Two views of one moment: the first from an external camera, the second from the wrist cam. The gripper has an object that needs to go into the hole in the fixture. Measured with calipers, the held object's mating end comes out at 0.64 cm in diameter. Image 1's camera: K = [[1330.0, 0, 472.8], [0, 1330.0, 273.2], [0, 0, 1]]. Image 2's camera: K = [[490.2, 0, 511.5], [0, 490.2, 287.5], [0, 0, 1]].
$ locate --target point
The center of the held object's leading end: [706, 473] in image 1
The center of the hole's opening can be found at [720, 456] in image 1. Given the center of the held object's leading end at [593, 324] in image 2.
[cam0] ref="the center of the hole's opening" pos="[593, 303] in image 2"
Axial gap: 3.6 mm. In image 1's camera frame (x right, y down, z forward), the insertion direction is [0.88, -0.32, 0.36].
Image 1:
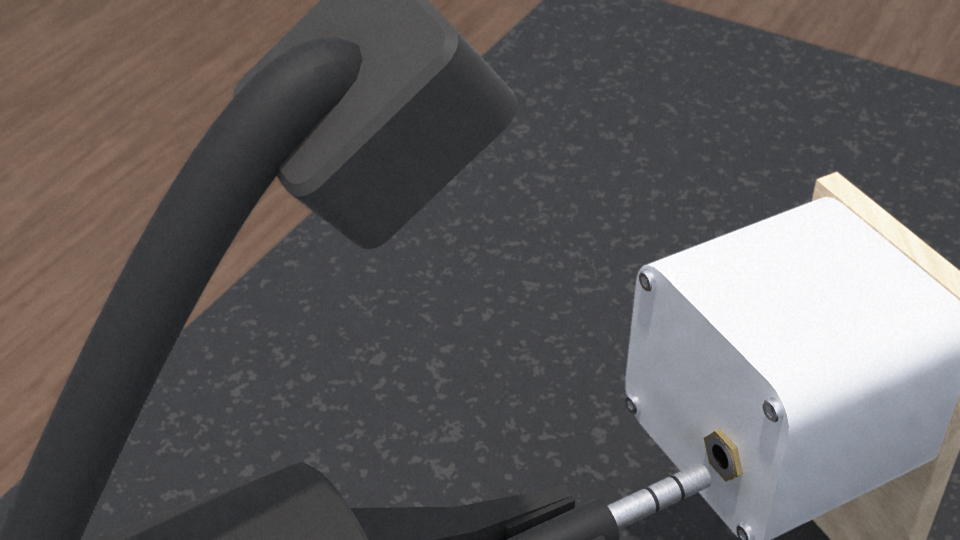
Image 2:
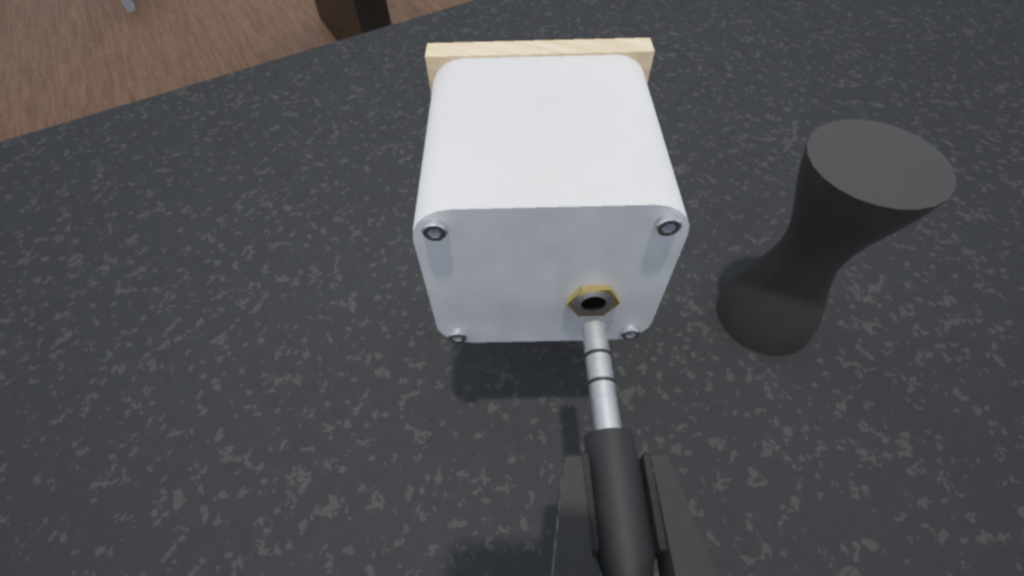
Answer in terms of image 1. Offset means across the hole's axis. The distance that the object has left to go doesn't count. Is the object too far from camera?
Yes
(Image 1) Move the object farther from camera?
No
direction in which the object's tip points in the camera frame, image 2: [-0.02, -0.81, 0.58]
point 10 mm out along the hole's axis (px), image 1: [687, 471]
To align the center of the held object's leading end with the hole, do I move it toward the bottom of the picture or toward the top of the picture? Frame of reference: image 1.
up
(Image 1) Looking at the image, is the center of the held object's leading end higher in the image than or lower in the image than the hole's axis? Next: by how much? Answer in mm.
2 mm lower
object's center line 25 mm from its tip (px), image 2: [605, 415]
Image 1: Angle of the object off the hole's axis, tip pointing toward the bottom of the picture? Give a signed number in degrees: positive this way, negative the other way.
0
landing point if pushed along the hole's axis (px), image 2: [591, 312]
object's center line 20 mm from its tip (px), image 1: [640, 504]
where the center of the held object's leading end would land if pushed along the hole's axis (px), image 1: [718, 468]
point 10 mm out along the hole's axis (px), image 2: [597, 337]
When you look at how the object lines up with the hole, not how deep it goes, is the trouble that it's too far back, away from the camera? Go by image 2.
Yes
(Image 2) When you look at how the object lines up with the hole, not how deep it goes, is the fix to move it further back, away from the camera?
No
